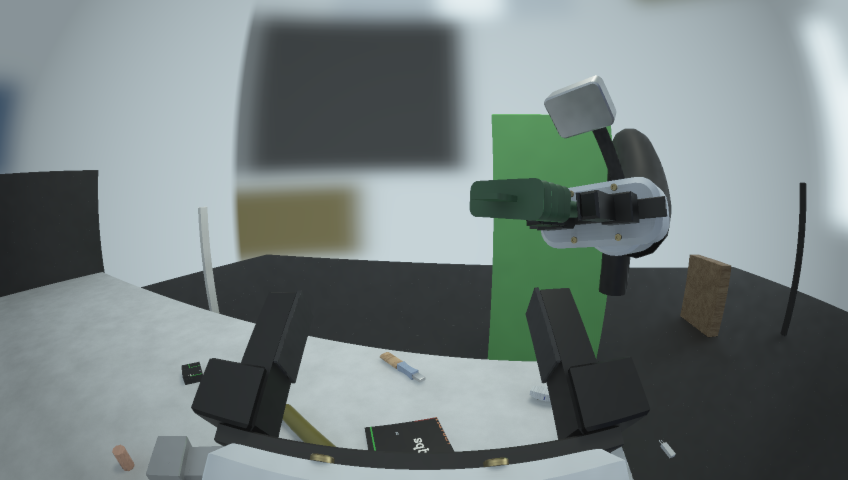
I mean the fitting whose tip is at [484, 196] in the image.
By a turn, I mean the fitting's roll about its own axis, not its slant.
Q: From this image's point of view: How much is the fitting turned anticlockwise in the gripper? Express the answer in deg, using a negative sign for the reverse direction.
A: -9
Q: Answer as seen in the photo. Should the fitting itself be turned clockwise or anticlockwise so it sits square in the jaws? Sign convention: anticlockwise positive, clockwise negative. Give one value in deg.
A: 9
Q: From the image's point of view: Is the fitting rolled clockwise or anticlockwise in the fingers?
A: clockwise
